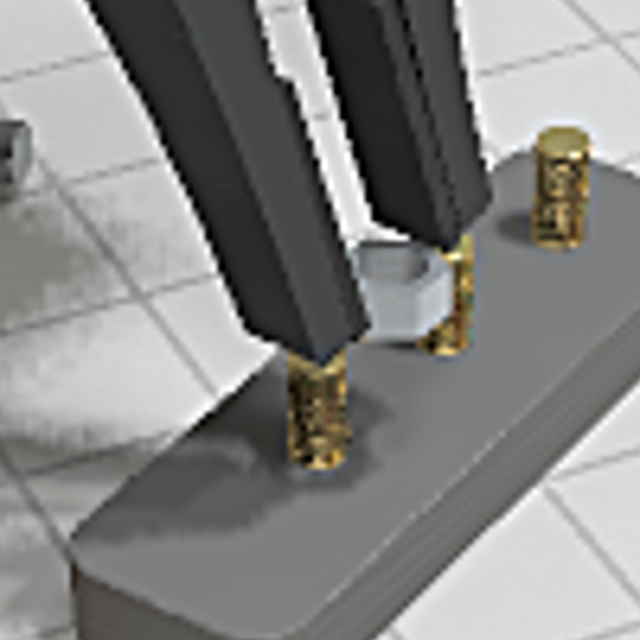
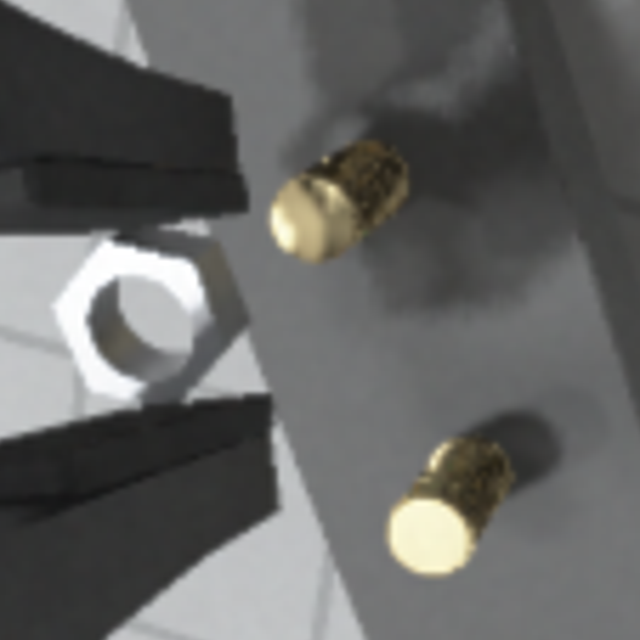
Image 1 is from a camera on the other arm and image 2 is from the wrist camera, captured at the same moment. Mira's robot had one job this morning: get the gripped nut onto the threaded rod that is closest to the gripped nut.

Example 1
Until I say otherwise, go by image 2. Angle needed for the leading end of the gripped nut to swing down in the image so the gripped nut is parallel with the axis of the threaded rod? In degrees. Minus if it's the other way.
2.9
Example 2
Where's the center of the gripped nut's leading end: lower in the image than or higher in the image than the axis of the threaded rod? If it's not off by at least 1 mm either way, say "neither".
lower
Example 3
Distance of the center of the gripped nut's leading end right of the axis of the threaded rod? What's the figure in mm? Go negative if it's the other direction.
-7.0
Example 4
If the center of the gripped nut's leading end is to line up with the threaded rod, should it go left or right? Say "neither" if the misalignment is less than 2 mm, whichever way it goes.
right
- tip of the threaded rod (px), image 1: [316, 355]
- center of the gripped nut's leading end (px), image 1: [390, 313]
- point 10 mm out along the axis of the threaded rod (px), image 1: [315, 267]
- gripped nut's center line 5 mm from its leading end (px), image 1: [391, 266]
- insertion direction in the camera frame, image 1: [0.00, 0.67, 0.75]
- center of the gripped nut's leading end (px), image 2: [169, 299]
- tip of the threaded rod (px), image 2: [312, 220]
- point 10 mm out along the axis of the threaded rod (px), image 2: [253, 261]
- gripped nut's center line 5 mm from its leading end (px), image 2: [139, 327]
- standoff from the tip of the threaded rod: 7.1 mm
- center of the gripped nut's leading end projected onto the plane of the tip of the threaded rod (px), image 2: [214, 268]
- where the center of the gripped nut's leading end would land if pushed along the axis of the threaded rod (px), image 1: [390, 375]
